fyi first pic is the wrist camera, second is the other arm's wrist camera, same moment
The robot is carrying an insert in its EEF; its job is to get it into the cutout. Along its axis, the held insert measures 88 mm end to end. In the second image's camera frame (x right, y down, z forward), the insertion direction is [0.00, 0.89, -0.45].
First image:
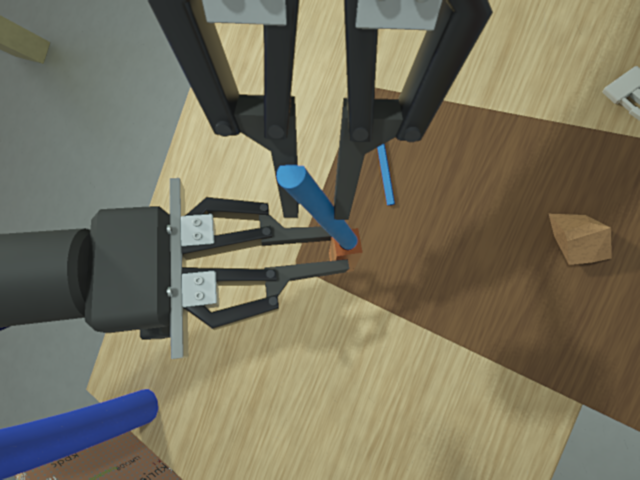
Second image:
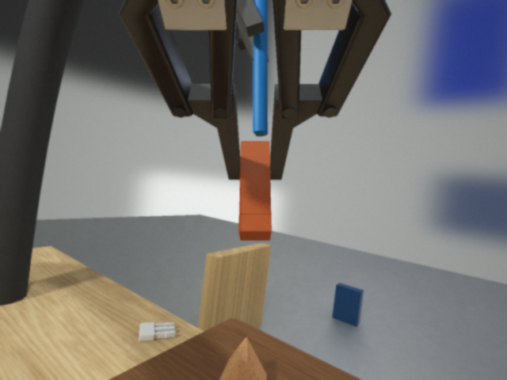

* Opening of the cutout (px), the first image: (347, 241)
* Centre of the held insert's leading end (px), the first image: (348, 240)
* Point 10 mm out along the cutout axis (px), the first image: (349, 236)
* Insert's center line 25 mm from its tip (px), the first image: (337, 228)
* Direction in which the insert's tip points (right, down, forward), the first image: [0.27, 0.26, 0.93]
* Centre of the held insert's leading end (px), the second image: (259, 133)
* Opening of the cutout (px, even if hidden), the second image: (255, 148)
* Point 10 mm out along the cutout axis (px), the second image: (255, 134)
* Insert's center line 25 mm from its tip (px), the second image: (259, 91)
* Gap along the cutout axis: 0.0097 m
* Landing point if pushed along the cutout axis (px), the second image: (259, 148)
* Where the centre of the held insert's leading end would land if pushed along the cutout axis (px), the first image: (347, 245)
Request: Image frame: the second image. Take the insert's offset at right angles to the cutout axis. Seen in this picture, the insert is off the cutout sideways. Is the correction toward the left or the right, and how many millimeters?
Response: Toward the left, 2.4 mm
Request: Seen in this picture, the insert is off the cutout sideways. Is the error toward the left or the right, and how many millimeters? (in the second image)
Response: Toward the right, 2.4 mm
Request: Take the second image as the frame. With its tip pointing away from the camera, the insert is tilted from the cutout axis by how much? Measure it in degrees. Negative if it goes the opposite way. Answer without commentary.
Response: 18
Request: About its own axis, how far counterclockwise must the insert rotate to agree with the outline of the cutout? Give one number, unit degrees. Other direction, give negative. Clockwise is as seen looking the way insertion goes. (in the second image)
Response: 15
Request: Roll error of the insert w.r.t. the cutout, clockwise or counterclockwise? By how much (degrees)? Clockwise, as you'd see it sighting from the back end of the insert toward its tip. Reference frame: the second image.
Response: 15 deg clockwise
